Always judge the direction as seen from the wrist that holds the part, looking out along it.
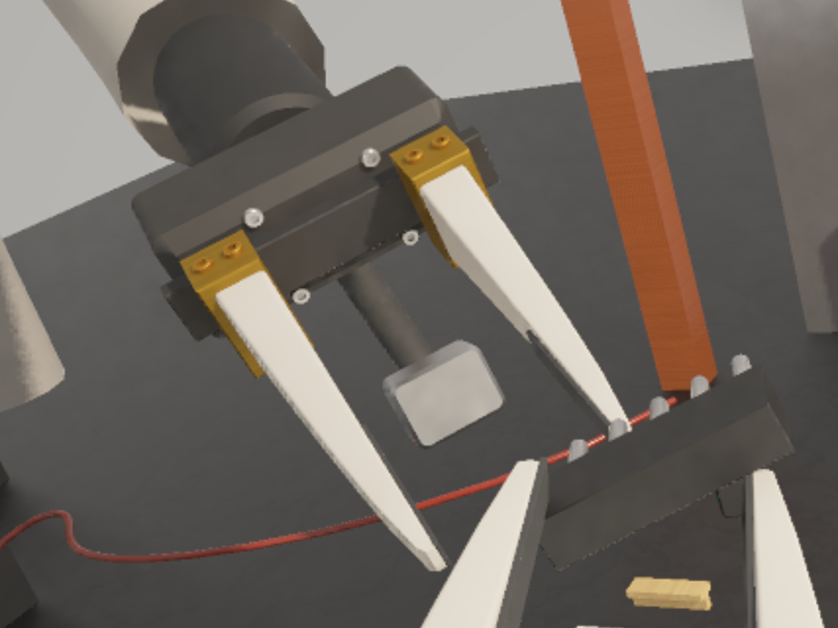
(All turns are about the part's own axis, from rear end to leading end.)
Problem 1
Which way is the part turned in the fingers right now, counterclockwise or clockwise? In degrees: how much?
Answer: 31° counterclockwise
